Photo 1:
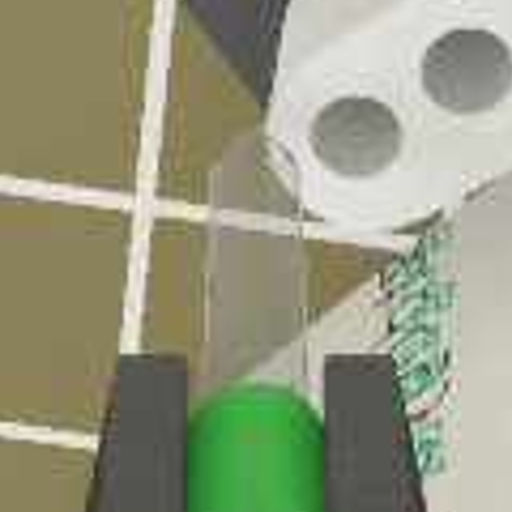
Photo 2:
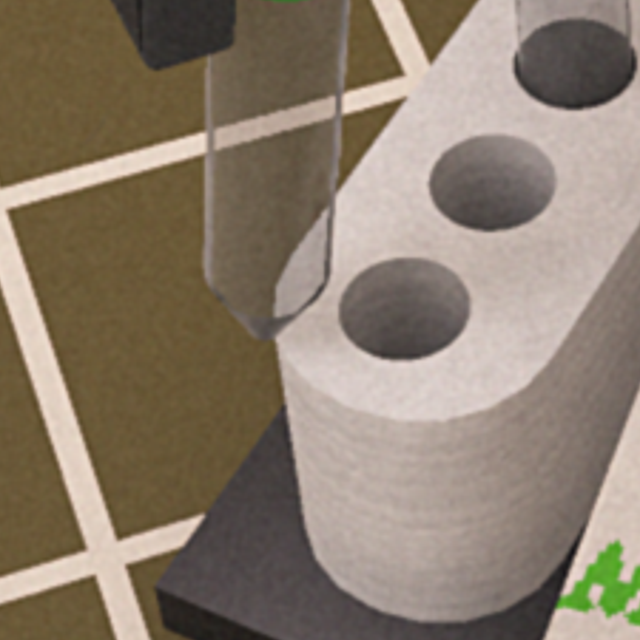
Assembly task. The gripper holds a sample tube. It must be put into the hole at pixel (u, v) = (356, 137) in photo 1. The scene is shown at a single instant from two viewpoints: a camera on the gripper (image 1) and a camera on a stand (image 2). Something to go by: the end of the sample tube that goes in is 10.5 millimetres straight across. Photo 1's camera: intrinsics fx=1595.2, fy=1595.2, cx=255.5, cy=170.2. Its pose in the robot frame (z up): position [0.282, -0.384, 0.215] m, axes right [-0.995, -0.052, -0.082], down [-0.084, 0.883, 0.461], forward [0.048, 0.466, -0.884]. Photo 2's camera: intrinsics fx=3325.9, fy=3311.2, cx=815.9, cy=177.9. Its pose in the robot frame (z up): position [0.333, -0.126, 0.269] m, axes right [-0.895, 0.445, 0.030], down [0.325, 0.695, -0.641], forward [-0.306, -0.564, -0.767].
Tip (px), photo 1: [255, 133]
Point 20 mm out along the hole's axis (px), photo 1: [351, 216]
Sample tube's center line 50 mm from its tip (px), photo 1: [255, 417]
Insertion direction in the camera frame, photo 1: [0.08, -0.46, 0.88]
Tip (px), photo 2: [265, 327]
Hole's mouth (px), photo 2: [404, 308]
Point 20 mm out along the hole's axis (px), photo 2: [388, 160]
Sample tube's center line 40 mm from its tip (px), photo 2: [277, 37]
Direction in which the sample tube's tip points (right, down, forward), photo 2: [-0.16, 0.59, 0.79]
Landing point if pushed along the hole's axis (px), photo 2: [268, 348]
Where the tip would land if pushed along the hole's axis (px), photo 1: [257, 123]

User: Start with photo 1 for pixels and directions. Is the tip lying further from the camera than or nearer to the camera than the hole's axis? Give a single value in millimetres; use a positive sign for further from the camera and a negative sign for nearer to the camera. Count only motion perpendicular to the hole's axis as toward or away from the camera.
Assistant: -0.4

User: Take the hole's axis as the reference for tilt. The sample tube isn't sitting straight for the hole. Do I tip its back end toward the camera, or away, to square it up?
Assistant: Toward

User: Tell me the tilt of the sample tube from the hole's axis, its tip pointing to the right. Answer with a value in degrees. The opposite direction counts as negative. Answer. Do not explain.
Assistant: -5.2

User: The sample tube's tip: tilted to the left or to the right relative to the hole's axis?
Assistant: Left

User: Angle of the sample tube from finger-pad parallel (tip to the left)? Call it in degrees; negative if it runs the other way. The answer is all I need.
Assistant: 0.0

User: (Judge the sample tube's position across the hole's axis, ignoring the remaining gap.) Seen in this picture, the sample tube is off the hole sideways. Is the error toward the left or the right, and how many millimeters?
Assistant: Toward the left, 12.2 mm

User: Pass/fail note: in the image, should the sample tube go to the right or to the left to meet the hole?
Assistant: To the right
